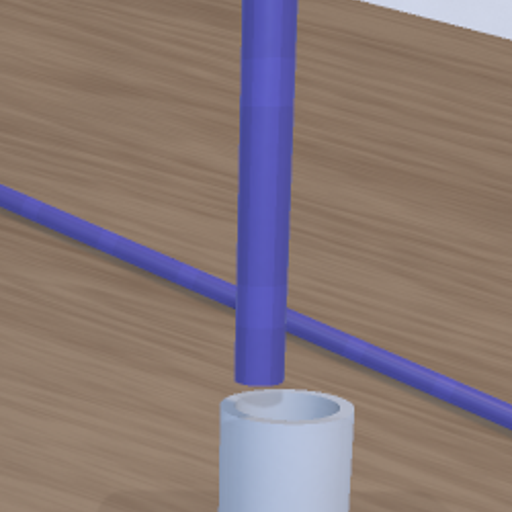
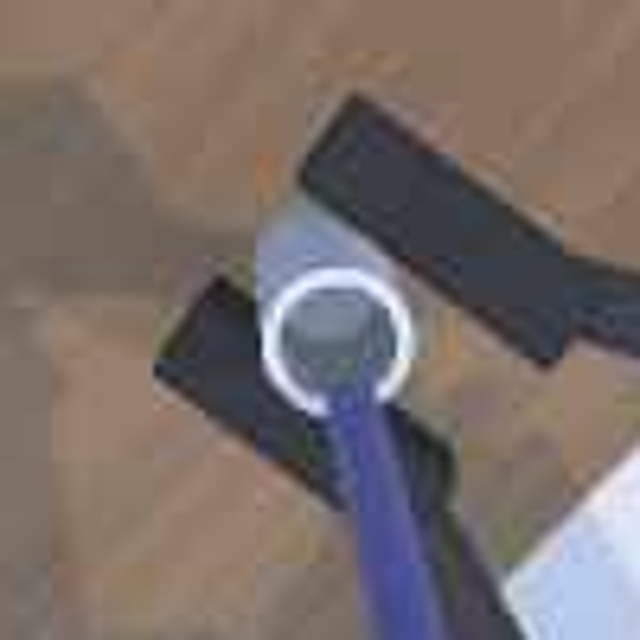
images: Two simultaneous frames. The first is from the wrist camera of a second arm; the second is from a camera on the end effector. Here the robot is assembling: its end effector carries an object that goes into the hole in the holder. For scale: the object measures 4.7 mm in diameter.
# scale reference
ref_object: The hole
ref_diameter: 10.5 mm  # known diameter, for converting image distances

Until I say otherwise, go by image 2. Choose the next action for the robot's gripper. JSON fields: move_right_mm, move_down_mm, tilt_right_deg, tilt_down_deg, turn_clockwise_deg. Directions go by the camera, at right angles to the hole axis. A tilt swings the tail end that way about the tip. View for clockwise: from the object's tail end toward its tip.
{"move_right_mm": -1.3, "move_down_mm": -4.9, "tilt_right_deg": 0, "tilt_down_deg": 0, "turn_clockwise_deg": 0}
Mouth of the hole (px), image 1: (286, 405)
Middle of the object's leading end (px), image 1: (259, 380)
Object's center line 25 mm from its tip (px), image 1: (266, 104)
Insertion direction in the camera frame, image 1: [0.01, 0.96, 0.29]
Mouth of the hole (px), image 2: (337, 343)
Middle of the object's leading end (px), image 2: (352, 406)
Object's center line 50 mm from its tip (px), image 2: (386, 548)
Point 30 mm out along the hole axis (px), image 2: (354, 412)
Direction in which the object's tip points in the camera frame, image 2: [0.07, -0.24, 0.97]
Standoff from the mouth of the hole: 3.6 mm
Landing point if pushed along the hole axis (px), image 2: (351, 398)
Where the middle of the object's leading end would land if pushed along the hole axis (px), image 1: (258, 416)
